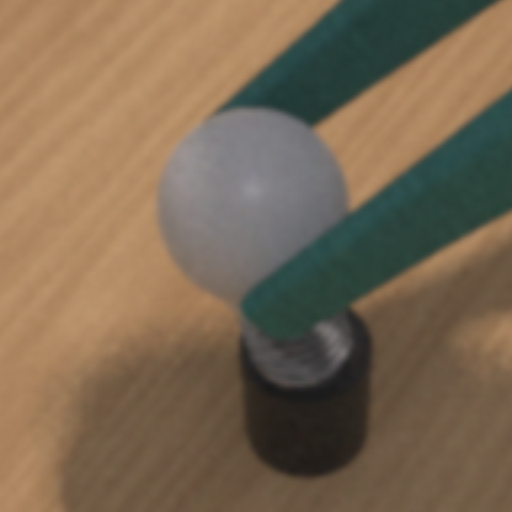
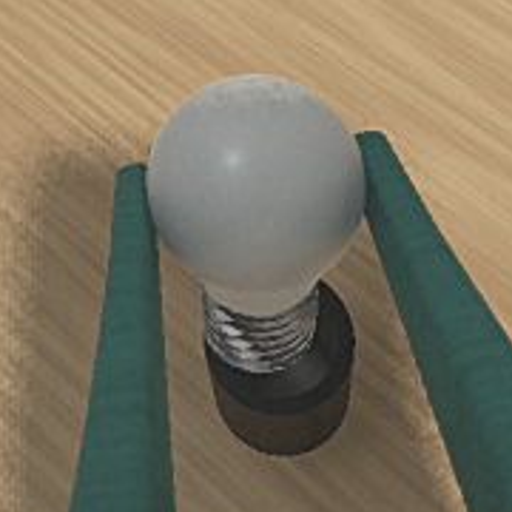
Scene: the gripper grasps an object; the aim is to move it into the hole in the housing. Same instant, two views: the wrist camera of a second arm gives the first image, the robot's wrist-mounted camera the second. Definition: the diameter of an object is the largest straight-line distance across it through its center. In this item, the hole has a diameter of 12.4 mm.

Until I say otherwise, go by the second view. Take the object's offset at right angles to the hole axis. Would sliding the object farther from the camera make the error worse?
Yes
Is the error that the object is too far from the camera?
Yes
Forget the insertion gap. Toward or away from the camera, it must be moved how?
Toward the camera
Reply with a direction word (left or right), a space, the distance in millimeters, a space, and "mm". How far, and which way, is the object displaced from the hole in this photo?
left 1.9 mm
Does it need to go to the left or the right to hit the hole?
right
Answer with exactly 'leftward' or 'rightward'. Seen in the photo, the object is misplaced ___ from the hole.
leftward
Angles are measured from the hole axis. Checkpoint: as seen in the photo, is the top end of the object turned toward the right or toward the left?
right
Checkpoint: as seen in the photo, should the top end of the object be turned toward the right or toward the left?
left
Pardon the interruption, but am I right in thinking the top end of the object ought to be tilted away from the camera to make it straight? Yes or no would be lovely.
No
